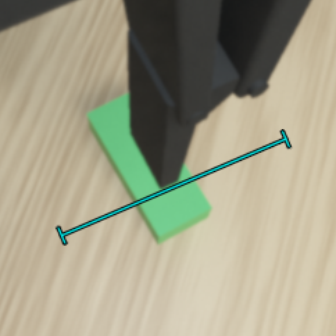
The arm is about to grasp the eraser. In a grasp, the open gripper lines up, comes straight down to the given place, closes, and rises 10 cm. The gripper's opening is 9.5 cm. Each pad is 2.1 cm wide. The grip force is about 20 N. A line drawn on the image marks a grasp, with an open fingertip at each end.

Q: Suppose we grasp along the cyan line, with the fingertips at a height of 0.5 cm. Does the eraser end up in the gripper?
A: Yes.
